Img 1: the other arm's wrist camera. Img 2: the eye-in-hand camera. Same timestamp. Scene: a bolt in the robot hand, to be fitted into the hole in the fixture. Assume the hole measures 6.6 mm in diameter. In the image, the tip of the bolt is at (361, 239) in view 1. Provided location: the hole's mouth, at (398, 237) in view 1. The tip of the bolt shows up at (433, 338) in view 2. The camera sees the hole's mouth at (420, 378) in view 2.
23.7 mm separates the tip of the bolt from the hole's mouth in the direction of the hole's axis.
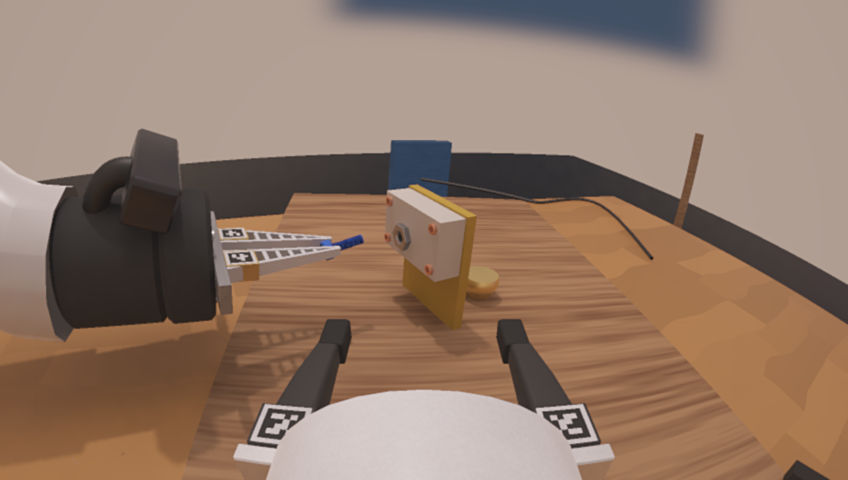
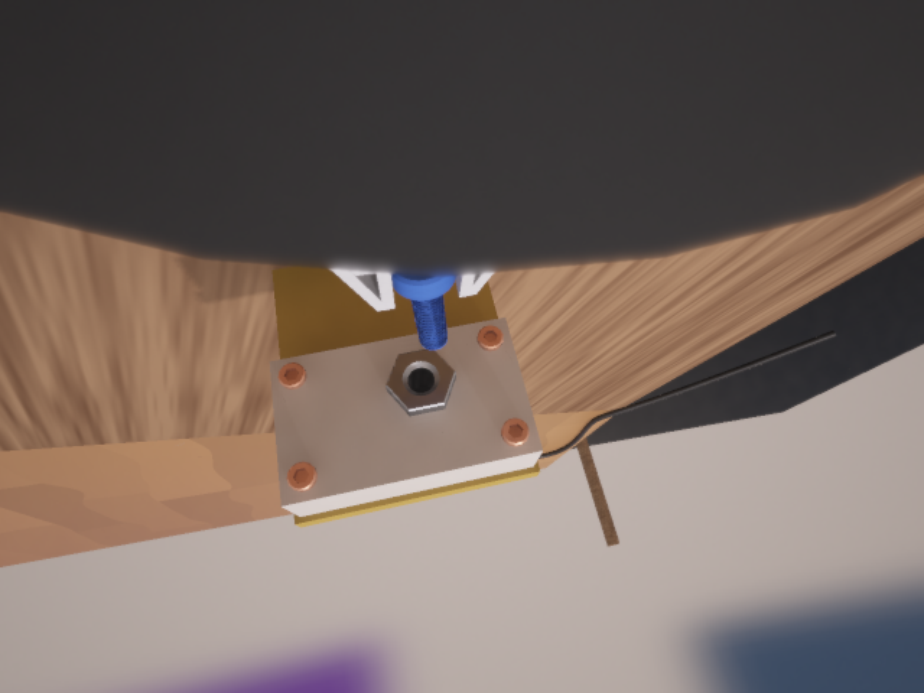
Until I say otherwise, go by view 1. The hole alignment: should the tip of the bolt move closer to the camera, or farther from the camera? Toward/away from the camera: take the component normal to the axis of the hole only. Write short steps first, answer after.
View 1: tip at (361, 239), hole at (398, 237)
View 2: tip at (433, 338), hole at (420, 378)
Let g be the gap along the axis, d the offset away from view 1's camera, and s the offset downward in view 1
s ≈ -2.8 mm
In view 1 it looks 22.1 mm out along the axis: 0.88 g + 0.47 d = 22.1
In view 2 it looks 3.7 mm across the axis (right is positive): 0.87 d - 0.49 s = 3.7
Solving: g = 23.7 mm, d = 2.7 mm
So: closer

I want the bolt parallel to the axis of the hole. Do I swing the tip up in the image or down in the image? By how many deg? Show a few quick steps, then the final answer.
Tip at (361, 239)
10 mm back along its center line: (346, 243)
If it were straight, that would be at (346, 241)
The difference has a component of 2.3 px down in the image
At about 1.7 px/mm, that's 2.3 / 1.7 = 1.4 mm
Its back end leans asin(1.4 / 10) = 8° that way, so its tip points up in the image
So: down, 8°

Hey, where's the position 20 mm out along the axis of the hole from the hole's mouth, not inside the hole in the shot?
(369, 242)

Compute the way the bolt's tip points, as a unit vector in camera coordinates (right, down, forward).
[0.82, -0.29, 0.49]

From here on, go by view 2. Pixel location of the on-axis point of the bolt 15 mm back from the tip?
(426, 293)

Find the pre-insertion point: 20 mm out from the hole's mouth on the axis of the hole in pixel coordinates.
(416, 343)

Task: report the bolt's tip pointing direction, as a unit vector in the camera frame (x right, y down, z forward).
[0.05, 0.53, 0.85]

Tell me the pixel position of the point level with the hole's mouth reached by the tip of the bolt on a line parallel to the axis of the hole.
(436, 380)

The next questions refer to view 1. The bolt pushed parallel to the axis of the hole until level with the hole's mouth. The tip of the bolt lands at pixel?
(396, 233)

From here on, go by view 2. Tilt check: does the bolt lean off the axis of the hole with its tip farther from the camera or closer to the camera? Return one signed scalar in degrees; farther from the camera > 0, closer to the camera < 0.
-8

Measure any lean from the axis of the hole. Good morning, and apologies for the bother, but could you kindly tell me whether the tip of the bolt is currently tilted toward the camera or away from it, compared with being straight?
Toward

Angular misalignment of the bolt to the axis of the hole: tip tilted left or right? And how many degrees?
right, 3°

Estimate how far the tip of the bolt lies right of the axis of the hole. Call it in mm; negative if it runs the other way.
3.7

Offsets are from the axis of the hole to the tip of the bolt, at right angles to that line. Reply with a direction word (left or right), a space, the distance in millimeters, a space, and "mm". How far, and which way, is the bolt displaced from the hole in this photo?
right 3.7 mm
